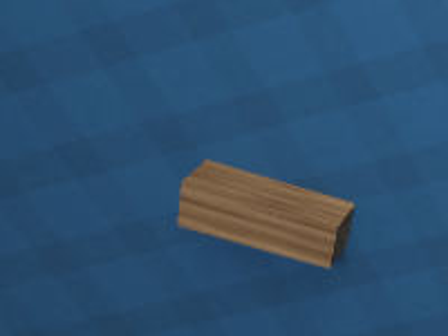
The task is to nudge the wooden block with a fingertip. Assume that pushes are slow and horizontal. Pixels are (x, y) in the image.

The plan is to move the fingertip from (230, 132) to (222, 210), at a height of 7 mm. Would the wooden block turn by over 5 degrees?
Yes.
